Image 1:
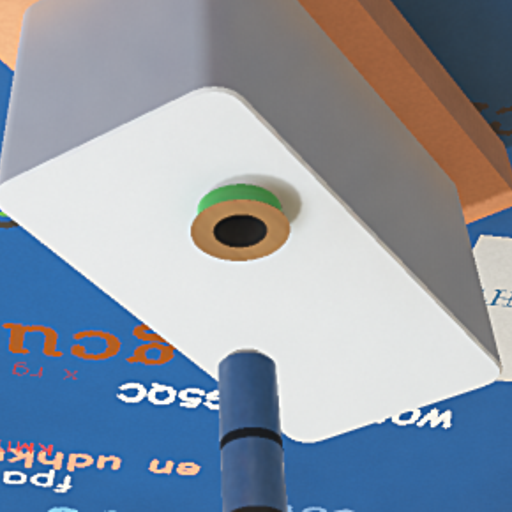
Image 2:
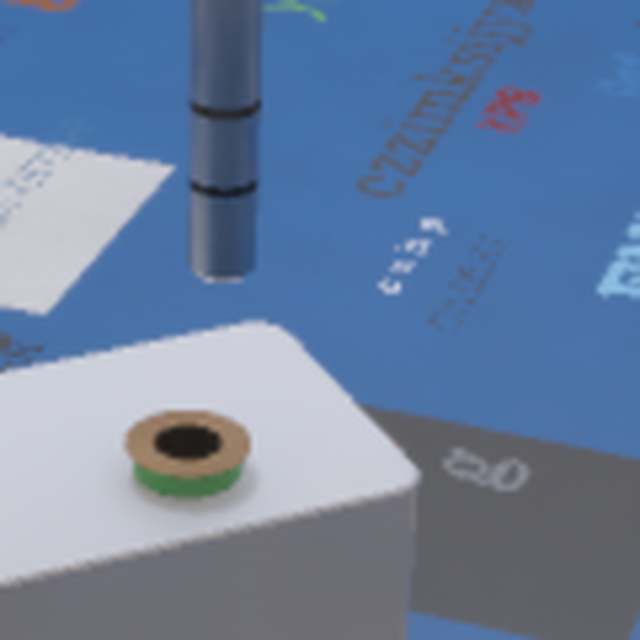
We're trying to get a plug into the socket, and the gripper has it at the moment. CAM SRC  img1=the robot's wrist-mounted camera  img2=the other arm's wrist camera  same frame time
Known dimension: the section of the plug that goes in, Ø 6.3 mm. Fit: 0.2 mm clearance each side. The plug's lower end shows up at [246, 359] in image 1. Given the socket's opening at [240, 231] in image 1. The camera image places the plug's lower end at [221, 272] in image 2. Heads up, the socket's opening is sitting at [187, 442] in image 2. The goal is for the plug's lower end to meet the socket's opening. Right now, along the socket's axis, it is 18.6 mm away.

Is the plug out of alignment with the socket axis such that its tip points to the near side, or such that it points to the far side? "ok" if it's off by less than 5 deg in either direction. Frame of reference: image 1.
ok

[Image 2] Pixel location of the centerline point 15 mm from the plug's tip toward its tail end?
[224, 121]

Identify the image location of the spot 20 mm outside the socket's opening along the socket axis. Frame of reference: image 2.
[190, 257]

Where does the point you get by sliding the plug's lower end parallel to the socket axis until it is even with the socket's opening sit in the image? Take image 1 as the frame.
[238, 216]

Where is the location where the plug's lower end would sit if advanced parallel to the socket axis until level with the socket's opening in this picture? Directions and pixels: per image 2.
[218, 444]

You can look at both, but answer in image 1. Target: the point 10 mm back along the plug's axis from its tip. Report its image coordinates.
[251, 452]

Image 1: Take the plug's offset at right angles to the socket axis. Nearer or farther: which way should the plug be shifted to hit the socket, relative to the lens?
Farther

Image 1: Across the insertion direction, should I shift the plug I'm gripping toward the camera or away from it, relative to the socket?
I should shift it away from the camera.
